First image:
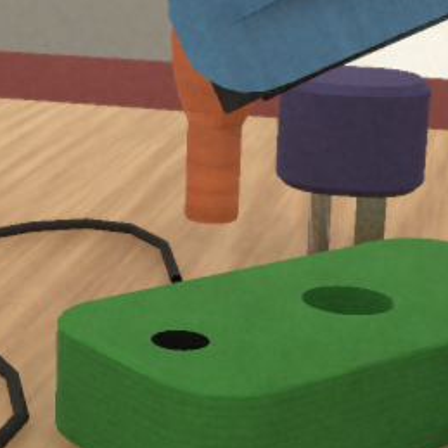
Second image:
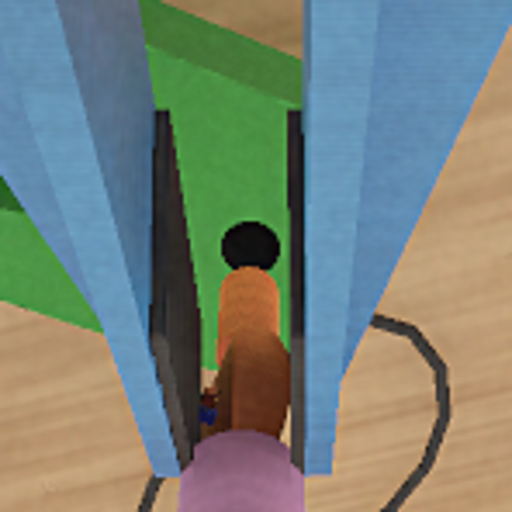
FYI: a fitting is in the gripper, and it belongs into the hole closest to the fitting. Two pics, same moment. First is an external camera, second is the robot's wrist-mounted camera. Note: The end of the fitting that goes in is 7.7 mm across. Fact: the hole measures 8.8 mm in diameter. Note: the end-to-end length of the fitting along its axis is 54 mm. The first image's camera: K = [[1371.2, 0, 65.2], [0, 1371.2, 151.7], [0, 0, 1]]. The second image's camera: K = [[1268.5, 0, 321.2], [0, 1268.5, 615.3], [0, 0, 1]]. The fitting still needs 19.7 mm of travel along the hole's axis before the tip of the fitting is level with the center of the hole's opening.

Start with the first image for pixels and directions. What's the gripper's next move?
Move the fitting 4 mm left and 2 mm farther from the camera. Then push it straight in.
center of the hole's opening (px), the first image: (180, 340)
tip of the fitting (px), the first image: (211, 217)
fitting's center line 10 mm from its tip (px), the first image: (213, 149)
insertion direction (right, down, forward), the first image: [-0.02, 0.98, 0.22]
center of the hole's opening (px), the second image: (250, 248)
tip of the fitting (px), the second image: (249, 291)
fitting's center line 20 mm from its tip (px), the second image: (246, 377)
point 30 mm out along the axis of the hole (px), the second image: (246, 363)
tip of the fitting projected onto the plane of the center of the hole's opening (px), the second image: (251, 220)
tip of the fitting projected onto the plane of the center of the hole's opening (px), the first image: (206, 346)
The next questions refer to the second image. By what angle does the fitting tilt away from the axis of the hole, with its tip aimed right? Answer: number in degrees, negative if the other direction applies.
0
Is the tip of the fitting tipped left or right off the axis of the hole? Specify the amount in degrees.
0°
